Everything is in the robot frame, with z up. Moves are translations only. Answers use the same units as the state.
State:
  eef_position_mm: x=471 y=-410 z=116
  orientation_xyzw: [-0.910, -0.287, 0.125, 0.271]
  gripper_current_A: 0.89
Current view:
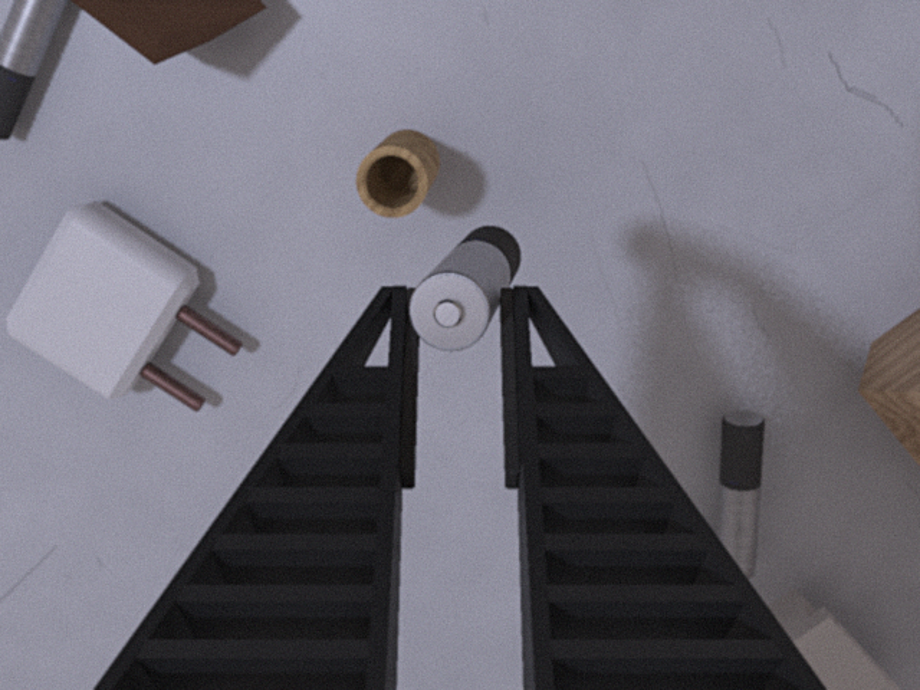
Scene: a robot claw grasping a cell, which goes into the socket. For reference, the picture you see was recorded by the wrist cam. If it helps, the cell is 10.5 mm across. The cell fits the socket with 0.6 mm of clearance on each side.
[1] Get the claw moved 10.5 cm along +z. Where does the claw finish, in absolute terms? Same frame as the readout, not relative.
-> x=471 y=-410 z=221
